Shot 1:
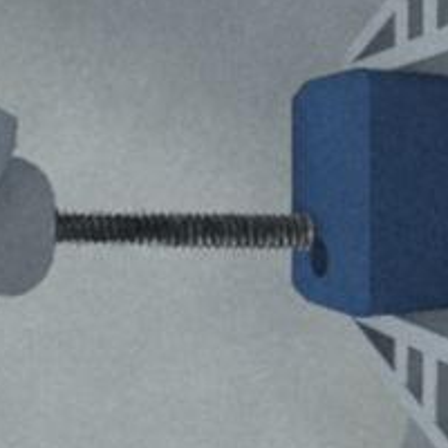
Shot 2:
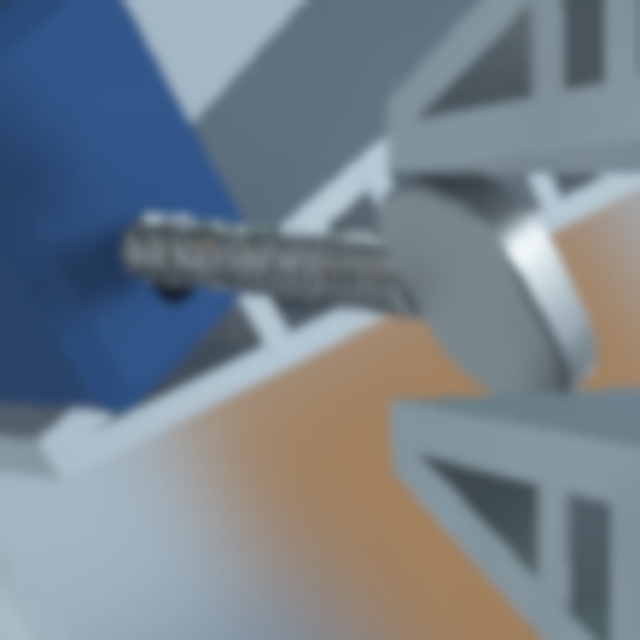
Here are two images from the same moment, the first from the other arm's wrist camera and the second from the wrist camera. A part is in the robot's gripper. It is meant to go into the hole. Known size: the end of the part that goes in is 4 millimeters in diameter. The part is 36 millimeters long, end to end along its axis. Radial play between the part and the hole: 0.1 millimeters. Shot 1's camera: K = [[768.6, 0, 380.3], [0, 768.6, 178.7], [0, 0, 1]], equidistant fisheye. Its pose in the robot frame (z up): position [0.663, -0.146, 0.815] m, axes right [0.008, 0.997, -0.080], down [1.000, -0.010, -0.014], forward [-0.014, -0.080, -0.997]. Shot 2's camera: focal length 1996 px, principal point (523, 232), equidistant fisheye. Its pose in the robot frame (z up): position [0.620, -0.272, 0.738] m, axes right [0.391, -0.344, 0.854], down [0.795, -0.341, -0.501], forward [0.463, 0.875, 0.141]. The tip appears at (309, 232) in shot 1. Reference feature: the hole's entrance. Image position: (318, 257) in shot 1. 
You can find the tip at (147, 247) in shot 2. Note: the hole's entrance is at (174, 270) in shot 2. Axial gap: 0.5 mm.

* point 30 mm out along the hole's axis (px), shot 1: (25, 269)
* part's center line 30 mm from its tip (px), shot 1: (19, 226)
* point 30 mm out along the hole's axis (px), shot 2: (556, 270)
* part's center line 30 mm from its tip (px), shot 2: (468, 286)
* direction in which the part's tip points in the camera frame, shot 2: [-0.67, -0.06, 0.74]
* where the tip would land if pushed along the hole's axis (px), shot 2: (142, 247)
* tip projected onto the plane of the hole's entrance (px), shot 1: (313, 232)
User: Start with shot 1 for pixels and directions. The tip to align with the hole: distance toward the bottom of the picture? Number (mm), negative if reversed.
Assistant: 3
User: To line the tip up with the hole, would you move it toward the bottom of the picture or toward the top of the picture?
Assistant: down
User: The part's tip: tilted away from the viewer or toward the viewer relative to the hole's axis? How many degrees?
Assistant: toward, 9 degrees
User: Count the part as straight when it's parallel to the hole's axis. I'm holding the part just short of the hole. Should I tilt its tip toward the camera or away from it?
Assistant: Away from the camera.
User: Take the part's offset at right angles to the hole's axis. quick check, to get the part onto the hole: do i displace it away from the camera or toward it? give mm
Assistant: toward the camera, 1 mm
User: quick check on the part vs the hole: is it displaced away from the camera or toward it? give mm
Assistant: away from the camera, 1 mm
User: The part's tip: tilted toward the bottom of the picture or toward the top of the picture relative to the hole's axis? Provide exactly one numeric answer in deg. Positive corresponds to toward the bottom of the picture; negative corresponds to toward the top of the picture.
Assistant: 3
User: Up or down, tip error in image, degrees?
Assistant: Down 3°
